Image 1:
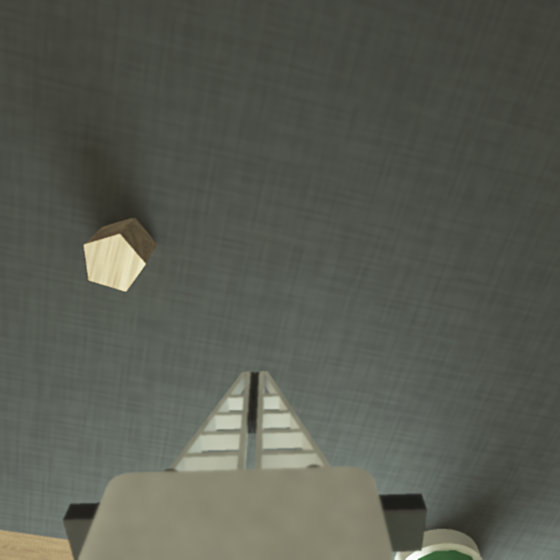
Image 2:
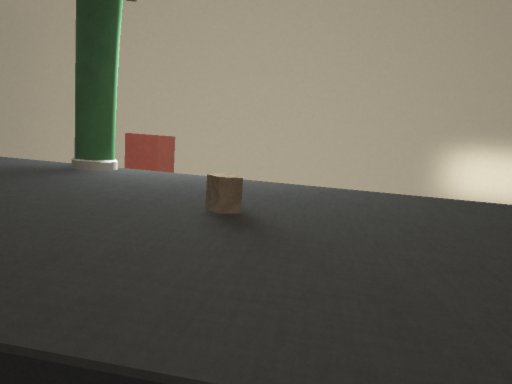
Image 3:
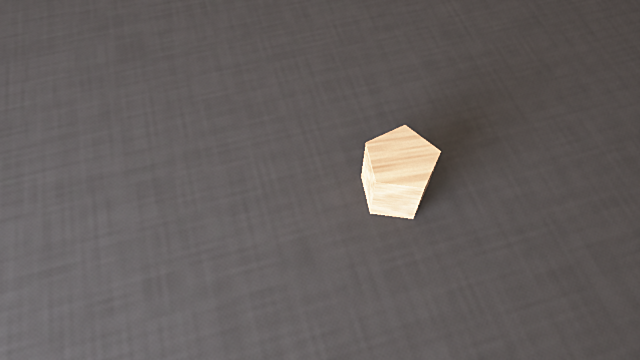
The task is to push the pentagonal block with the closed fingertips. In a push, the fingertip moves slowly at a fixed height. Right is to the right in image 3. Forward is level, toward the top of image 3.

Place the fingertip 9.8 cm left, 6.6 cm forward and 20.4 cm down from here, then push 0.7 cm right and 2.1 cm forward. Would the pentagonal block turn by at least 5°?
Yes.
